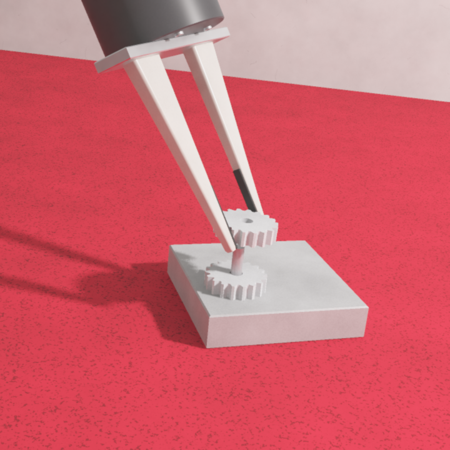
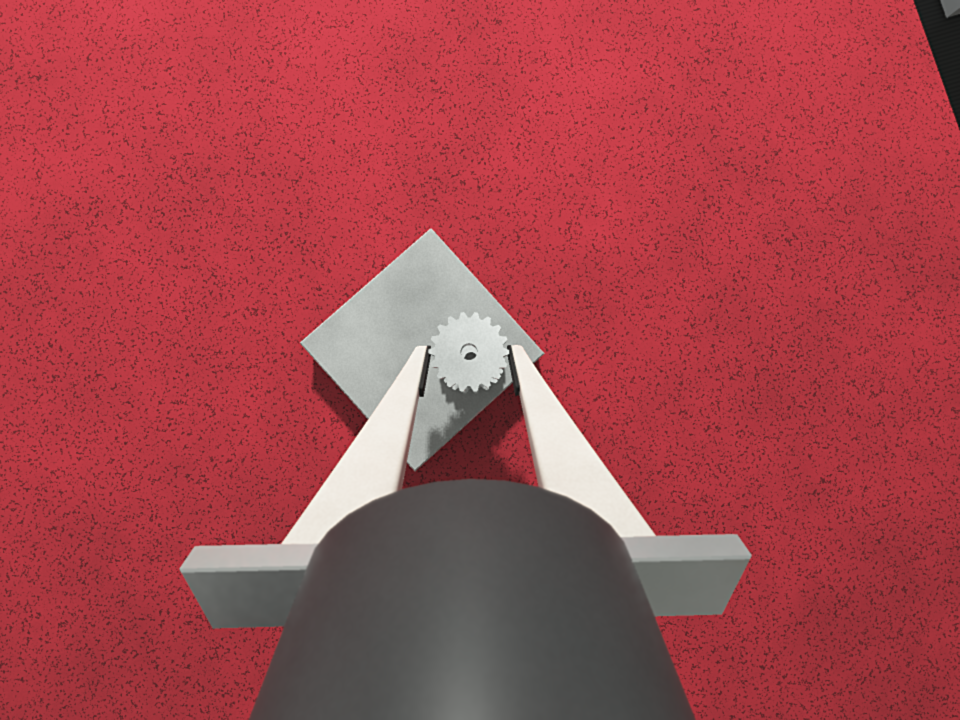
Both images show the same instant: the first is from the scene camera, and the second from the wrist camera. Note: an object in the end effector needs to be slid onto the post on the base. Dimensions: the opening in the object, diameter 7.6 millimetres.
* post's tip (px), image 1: (239, 246)
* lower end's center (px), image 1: (244, 234)
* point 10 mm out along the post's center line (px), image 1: (240, 230)
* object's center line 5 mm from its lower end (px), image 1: (245, 226)
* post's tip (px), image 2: (471, 358)
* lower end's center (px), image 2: (469, 353)
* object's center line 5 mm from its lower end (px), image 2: (469, 352)
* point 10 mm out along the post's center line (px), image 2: (471, 357)
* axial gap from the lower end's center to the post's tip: 7.7 mm
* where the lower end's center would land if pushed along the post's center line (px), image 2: (469, 354)
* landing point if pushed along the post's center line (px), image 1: (243, 247)

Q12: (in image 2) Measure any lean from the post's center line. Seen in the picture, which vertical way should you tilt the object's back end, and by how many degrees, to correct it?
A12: Down, 1.8°

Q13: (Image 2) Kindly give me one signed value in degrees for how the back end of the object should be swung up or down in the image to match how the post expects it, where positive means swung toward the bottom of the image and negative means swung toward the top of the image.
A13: +1.8°

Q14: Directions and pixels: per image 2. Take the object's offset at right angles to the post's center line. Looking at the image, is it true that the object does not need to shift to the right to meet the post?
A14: No

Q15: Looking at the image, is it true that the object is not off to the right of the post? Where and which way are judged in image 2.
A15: Yes

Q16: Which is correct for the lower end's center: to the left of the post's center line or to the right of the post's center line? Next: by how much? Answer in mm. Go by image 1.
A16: right, 2.4 mm

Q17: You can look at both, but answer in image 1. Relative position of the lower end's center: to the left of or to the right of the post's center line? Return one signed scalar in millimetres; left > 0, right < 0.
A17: -2.4
